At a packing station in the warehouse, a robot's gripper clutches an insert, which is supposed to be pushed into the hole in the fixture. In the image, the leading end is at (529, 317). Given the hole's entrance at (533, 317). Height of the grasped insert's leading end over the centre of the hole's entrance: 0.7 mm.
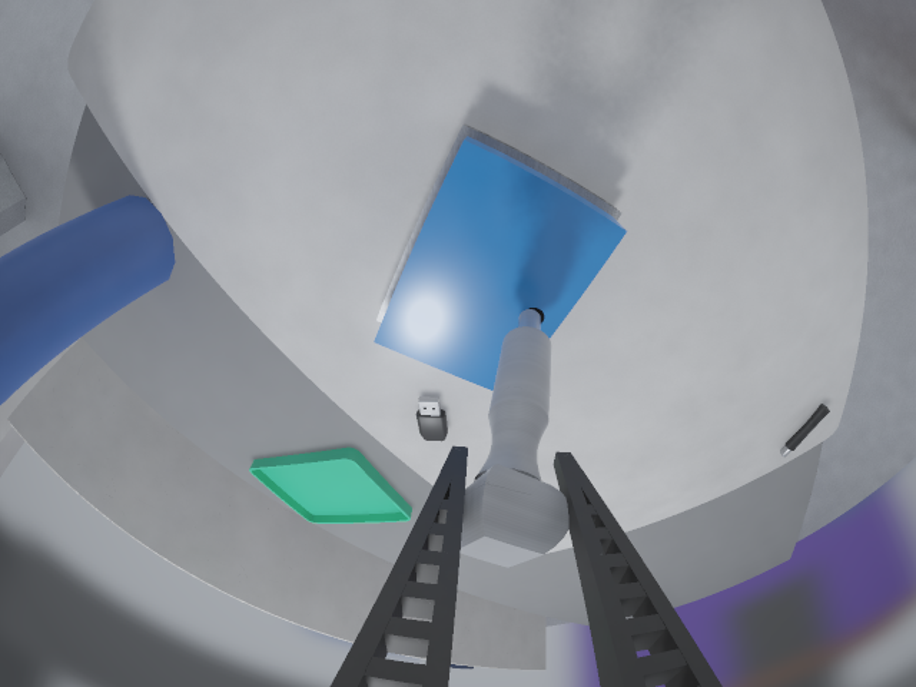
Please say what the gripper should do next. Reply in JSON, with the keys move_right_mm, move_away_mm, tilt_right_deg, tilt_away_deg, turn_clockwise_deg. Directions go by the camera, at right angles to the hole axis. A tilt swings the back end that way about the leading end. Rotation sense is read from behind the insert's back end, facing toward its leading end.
{"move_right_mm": 1.2, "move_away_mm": 0.9, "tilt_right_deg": 8, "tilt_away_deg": -1, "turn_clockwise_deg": 0}
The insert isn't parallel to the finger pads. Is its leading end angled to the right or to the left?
Right
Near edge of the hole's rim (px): (531, 307)
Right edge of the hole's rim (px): (544, 315)
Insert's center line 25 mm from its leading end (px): (525, 357)
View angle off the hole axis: 33°
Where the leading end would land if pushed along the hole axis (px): (529, 316)
